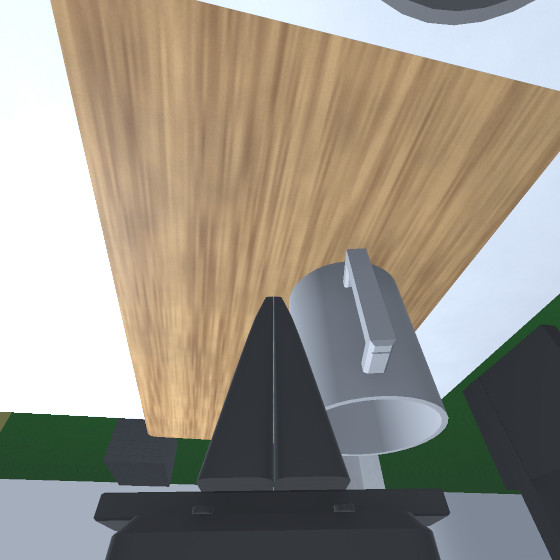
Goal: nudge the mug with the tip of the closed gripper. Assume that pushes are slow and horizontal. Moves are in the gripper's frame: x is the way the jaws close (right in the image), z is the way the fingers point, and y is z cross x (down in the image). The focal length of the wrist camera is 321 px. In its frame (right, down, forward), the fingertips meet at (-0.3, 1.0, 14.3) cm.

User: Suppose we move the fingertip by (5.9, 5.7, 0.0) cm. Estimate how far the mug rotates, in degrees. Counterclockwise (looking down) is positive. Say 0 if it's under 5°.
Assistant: -19

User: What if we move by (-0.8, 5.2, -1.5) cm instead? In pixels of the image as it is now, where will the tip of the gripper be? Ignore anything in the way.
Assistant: (258, 388)

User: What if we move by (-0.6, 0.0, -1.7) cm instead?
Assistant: (259, 332)
